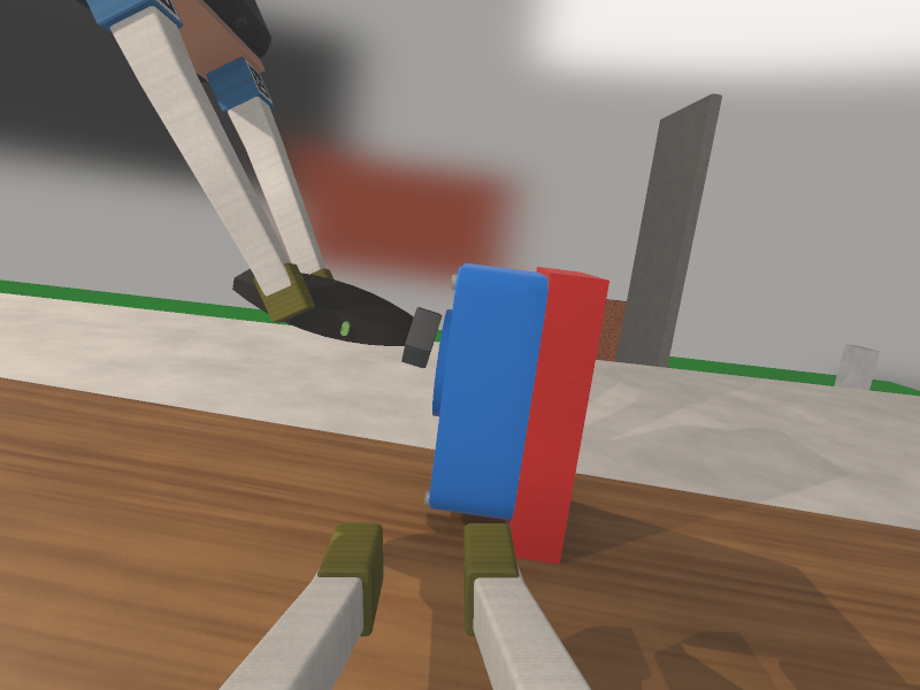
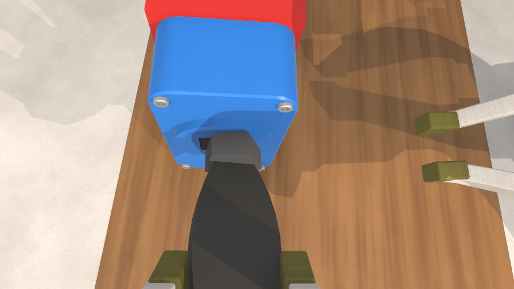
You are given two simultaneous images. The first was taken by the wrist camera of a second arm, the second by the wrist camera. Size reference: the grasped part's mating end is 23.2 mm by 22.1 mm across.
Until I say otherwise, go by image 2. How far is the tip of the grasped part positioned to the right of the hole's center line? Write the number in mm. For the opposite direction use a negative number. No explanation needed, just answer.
3.9

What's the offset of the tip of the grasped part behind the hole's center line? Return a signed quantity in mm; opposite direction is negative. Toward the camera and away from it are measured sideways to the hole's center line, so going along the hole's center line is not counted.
-9.5

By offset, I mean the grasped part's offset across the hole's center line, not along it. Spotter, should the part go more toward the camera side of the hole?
No

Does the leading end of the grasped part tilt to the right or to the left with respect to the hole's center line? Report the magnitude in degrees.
2° left

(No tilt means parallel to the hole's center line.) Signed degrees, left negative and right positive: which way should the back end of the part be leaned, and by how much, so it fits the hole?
-2°

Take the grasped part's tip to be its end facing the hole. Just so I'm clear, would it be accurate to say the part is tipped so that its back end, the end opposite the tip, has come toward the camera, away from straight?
Yes

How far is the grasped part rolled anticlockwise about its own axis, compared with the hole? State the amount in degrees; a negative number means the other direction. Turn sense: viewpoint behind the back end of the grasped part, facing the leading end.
-12
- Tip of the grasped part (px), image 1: [434, 339]
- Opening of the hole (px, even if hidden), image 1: [440, 362]
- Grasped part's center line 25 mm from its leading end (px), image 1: [372, 319]
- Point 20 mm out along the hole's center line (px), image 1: [390, 355]
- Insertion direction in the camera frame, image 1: [0.99, 0.13, -0.03]
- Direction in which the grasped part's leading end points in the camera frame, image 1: [0.95, 0.30, 0.04]
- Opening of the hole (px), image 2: [223, 145]
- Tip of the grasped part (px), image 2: [232, 144]
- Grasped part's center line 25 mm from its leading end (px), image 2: [233, 202]
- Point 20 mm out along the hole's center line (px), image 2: [221, 189]
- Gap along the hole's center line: 3.1 mm
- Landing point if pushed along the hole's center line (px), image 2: [232, 137]
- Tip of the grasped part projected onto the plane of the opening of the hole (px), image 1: [442, 340]
